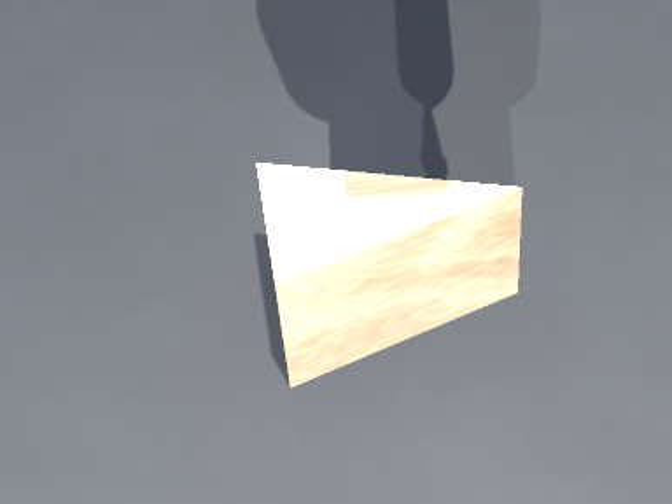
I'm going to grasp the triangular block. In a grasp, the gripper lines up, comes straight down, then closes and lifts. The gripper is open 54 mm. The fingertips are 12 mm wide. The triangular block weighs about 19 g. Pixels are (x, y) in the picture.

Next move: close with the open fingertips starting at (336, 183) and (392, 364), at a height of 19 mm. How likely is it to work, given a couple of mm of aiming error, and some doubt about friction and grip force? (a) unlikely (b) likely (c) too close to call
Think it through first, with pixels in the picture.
Way in: clear.
The fingers overlap it by 15 mm from their tips.
Width at the pads: 26 mm
Once gripped, the pads press on it about 20° from head-on.
Weight: about 19 g
Center of mass: (357, 264), 1 mm horizontally from the middle of where it's gripped
The pads can hold that.
Answer: b
